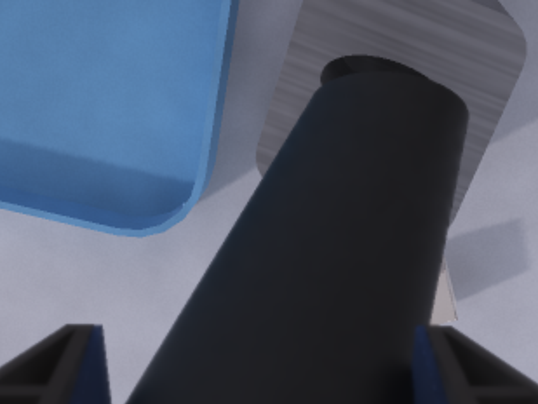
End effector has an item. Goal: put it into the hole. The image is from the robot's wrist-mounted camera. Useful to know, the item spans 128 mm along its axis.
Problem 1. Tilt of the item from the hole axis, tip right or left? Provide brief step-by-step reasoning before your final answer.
Tip at [388, 110]
50 mm back along its center line: [349, 209]
If it were straight, that would be at [381, 171]
The difference has a component of 30.6 px left
At about 5.9 px/mm, that's 30.6 / 5.9 = 5.2 mm
Its rear end leans asin(5.2 / 50) = 6° that way, so its tip points right
=> Right

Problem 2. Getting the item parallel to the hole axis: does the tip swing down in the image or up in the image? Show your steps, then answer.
Tip at [388, 110]
50 mm back along its center line: [349, 209]
If it were straight, that would be at [381, 171]
The difference has a component of 40.2 px down in the image
At about 5.85 px/mm, that's 40.2 / 5.85 = 6.9 mm
Its rear end leans asin(6.9 / 50) = 8° that way, so its tip points up in the image
=> Down

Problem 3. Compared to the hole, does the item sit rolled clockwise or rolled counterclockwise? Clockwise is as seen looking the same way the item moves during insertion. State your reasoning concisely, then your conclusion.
Across its tip, its midline runs from [317, 104] to [462, 115]
Matched to the hole, that would run from [321, 82] to [456, 137]
So it's rolled about 17° counterclockwise
=> Counterclockwise

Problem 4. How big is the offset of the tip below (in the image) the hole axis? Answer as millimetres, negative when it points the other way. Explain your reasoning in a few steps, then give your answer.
Tip at [388, 110], hole at [388, 98]
Gap along the axis ≈ 26.6 mm
Pushed straight in, it lands at [391, 87]
Its miss has a component of 11.2 px up in the image
Scale that way ≈ 4.34 px/mm
Offset = 11.2 / 4.34 = 2.6 mm
=> -2.6
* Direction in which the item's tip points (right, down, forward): [0.21, -0.61, 0.77]
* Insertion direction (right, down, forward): [0.11, -0.50, 0.86]
